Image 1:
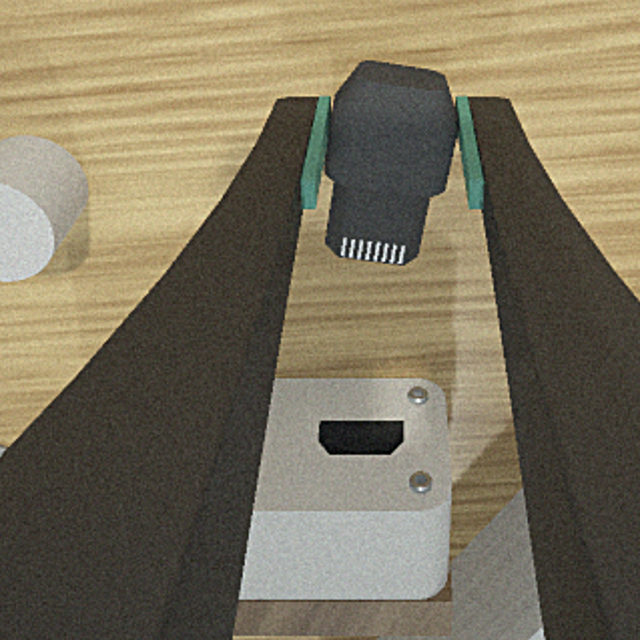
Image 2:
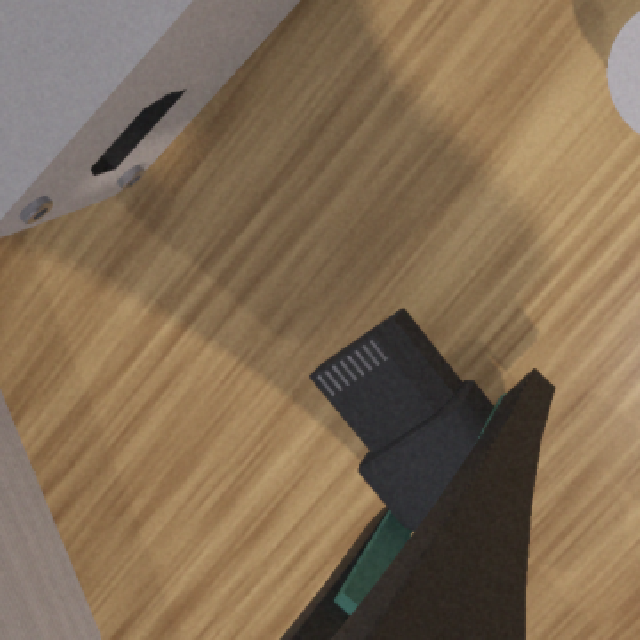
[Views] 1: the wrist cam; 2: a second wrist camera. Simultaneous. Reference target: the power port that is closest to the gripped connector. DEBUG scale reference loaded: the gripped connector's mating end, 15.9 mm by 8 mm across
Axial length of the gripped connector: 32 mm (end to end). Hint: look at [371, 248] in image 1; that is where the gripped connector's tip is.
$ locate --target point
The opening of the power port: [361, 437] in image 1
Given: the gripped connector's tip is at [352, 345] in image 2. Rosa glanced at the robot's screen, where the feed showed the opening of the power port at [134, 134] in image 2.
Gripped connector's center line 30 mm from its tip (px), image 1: [400, 86]
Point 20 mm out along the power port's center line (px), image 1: [358, 354]
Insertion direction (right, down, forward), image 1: [0.00, 0.90, 0.44]
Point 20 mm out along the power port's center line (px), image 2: [246, 237]
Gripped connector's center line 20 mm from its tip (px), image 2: [437, 450]
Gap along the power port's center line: 41 mm
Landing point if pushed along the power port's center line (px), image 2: [132, 144]
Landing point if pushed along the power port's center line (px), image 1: [374, 428]

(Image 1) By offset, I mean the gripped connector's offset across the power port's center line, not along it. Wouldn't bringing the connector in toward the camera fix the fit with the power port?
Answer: Yes

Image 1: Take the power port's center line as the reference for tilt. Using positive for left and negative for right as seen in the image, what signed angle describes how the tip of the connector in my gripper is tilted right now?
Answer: 9.4°

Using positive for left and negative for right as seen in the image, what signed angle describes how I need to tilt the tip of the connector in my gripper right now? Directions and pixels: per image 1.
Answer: -9.4°

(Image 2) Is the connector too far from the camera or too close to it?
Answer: Too far from the camera, by 3 mm.

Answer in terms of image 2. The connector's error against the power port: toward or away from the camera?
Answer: Away
